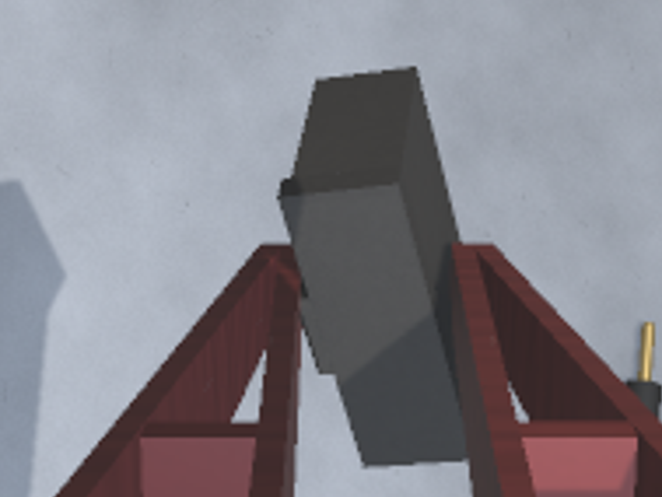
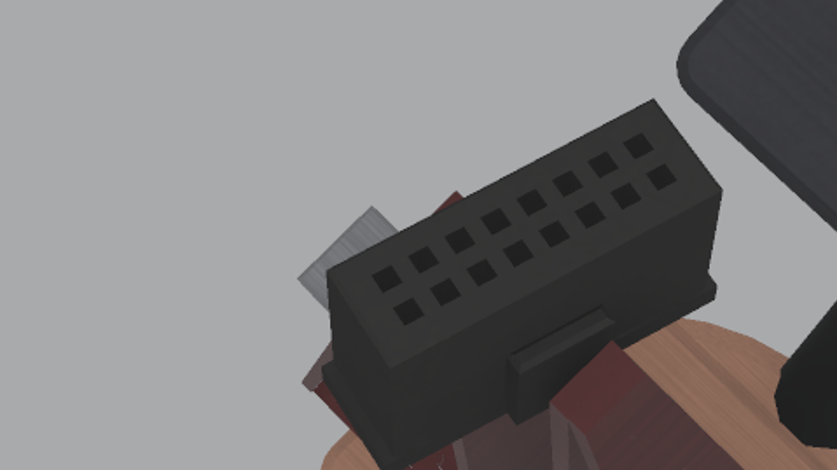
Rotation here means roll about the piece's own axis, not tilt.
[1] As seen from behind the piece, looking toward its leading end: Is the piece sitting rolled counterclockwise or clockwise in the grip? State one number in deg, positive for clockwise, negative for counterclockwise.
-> -13
